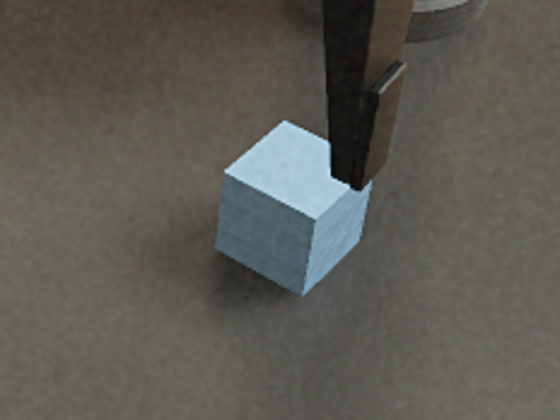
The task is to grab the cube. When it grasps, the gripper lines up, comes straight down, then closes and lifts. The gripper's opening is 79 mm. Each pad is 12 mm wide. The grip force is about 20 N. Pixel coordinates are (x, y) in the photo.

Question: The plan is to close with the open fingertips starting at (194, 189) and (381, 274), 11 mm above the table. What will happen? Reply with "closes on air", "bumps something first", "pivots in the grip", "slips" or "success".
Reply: success
